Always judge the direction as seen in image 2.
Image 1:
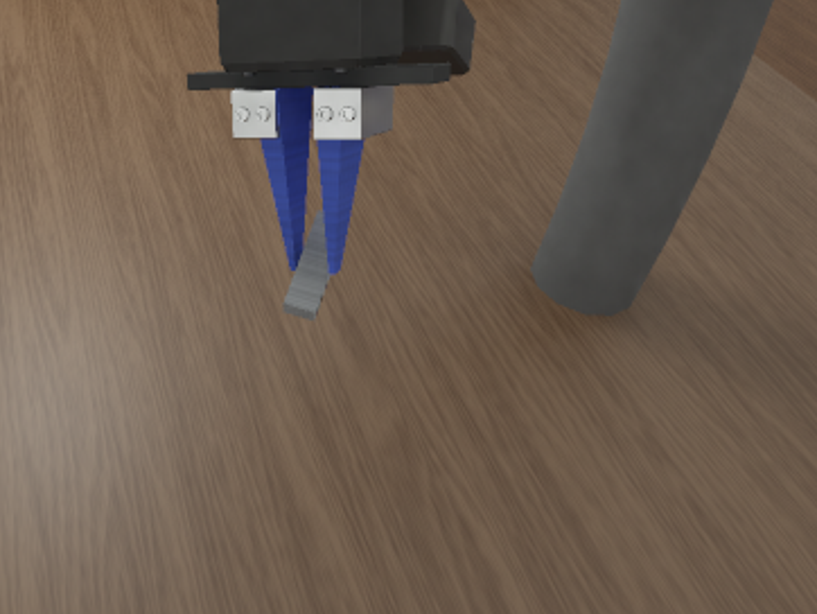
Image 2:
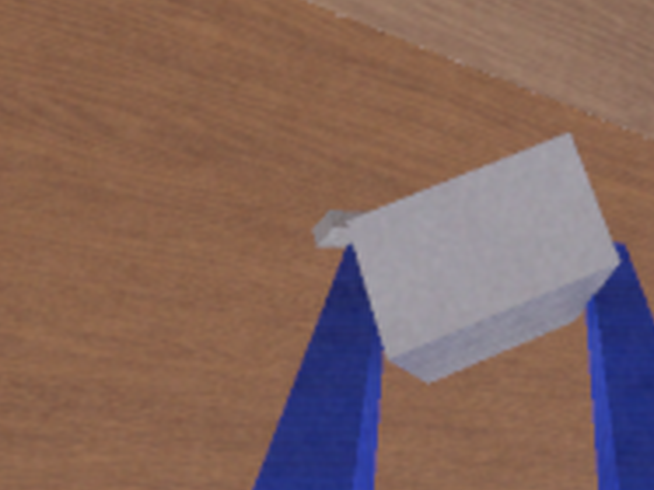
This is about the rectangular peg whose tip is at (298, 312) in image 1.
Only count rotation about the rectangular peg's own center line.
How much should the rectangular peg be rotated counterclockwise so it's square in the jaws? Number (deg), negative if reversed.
-21
